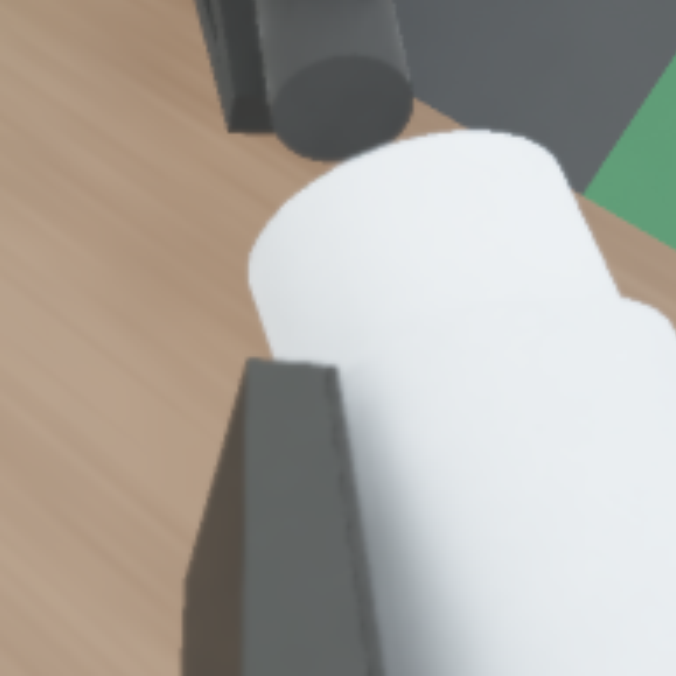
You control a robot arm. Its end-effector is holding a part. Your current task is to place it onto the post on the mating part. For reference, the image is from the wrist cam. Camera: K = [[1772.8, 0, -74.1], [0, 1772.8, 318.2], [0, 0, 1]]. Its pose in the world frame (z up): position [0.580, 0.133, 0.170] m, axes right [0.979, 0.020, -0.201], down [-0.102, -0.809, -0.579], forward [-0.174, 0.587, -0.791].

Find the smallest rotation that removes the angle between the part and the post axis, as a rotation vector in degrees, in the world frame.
[-12, -1, -10]
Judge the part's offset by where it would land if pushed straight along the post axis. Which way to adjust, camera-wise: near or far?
Near.
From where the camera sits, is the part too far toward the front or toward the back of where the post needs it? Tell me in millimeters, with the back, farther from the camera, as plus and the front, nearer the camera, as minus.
+3.0 mm
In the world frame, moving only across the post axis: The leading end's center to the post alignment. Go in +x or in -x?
-x
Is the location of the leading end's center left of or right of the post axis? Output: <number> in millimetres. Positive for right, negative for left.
2.2
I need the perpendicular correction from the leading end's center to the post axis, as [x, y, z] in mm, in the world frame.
[-2.6, 0.3, 2.7]
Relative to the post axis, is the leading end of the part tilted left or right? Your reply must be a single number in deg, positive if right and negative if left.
-9
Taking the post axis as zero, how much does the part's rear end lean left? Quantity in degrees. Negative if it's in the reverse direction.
-9
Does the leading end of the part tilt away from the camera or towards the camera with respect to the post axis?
Towards
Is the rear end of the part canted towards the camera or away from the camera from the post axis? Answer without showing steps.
Away
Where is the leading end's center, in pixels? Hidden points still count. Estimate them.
[402, 230]
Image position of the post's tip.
[341, 110]
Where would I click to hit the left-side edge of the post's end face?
[271, 124]
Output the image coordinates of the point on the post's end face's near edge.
[331, 57]
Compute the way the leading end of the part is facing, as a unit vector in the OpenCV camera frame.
[-0.18, -0.83, 0.53]
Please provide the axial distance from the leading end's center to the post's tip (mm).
8.5 mm
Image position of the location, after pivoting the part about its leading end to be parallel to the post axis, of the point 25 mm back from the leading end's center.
[469, 571]
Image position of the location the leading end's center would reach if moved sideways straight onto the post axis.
[358, 202]
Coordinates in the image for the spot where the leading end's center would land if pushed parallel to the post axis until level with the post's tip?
[383, 137]
